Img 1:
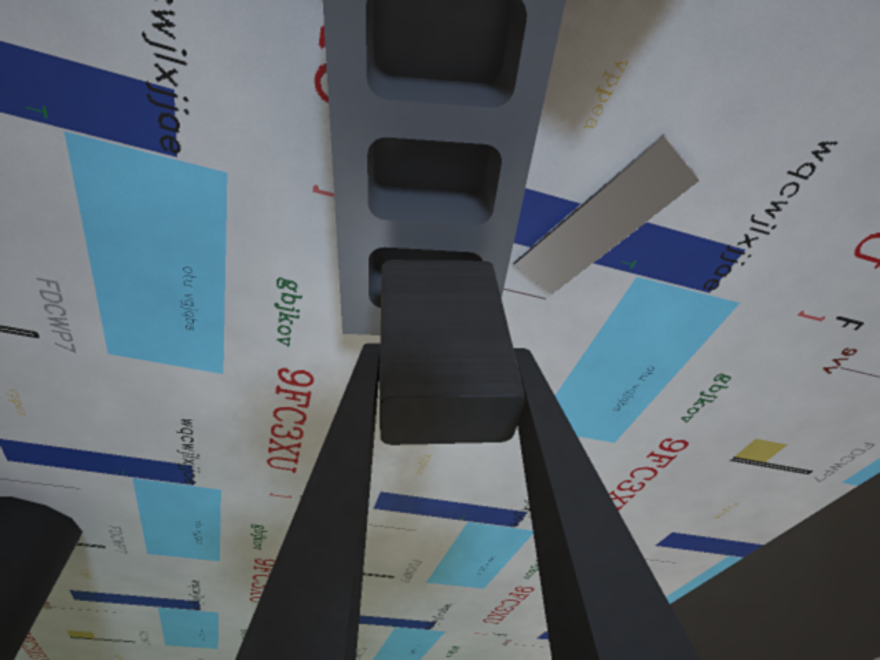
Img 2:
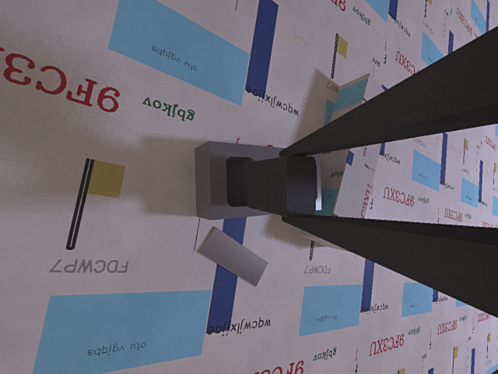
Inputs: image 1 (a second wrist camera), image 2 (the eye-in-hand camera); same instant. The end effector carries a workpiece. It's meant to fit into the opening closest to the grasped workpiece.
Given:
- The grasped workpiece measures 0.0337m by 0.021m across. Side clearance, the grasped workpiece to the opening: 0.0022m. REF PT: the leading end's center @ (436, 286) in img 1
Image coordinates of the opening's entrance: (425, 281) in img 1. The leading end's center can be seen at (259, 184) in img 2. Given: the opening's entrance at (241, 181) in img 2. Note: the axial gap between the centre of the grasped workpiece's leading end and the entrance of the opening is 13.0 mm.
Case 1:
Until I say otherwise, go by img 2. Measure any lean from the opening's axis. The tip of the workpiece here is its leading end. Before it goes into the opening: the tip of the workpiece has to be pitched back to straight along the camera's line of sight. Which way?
Toward the lens
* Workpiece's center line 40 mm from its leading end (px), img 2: (292, 186)
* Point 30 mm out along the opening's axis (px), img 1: (425, 341)
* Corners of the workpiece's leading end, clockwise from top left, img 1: (381, 259), (495, 260), (485, 310), (381, 310)
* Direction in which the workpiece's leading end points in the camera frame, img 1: [-0.06, -0.71, 0.70]
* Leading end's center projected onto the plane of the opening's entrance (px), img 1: (435, 263)

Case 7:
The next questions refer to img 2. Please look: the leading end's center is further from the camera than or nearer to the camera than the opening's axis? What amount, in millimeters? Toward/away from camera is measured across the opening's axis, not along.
Further, 7.5 mm

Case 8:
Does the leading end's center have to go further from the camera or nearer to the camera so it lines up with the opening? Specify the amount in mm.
Nearer, 7.5 mm
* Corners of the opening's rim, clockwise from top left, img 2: (225, 155), (254, 157), (256, 205), (227, 207)
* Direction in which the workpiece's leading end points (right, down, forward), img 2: [-0.45, -0.05, 0.89]
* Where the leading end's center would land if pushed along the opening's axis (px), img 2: (250, 185)

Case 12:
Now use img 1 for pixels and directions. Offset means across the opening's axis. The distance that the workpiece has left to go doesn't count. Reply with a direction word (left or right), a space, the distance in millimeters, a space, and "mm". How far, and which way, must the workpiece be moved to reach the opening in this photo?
left 3.7 mm
